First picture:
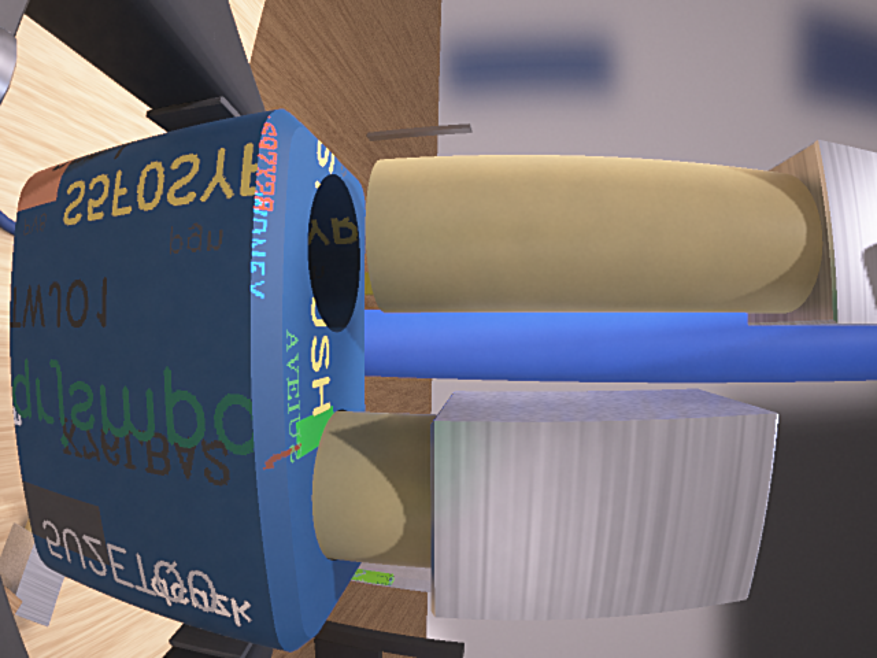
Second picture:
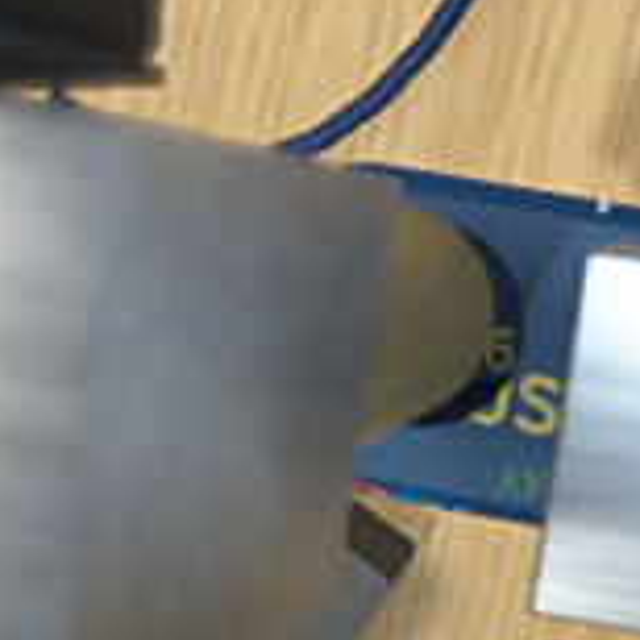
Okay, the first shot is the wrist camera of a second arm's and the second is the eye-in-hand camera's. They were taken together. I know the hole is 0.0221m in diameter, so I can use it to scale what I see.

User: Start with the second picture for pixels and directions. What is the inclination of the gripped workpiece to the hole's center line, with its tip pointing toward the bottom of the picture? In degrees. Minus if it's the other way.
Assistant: 1
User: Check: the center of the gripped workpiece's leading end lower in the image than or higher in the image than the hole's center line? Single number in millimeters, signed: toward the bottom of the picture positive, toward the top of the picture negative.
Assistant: -2
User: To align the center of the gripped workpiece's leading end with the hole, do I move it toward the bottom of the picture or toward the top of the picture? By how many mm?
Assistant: Down, 2 mm
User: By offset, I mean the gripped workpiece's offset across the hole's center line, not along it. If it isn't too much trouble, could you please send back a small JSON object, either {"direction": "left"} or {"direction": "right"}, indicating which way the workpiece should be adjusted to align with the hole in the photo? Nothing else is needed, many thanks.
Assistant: {"direction": "right"}
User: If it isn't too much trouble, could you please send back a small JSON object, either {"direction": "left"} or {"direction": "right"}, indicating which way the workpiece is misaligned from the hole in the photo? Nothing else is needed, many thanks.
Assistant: {"direction": "left"}
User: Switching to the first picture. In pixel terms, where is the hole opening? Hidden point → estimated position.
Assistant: (337, 252)
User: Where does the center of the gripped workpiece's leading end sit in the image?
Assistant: (385, 236)
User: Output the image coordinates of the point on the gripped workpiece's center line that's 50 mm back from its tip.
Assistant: (727, 239)
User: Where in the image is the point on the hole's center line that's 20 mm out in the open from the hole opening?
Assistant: (482, 249)
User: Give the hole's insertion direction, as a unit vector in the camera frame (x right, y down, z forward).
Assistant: [-0.99, 0.00, 0.12]
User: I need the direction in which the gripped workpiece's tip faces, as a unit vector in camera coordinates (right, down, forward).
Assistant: [-0.99, 0.00, 0.11]
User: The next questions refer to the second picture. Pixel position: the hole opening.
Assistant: (422, 324)
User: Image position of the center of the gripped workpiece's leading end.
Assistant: (389, 309)
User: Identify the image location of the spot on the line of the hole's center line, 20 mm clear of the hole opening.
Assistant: (379, 338)
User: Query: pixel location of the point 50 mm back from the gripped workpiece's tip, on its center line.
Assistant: (229, 338)
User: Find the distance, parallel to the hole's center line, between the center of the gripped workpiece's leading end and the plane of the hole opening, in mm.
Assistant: 6 mm
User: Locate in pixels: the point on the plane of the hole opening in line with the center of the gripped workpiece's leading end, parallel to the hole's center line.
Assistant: (402, 306)
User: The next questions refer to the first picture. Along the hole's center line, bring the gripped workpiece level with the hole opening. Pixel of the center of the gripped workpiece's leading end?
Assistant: (341, 238)
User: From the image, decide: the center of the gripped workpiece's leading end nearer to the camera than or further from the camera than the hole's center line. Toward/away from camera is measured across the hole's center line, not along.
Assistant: Further
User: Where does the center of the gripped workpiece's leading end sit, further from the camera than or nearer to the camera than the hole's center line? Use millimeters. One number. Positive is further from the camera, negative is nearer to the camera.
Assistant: 2
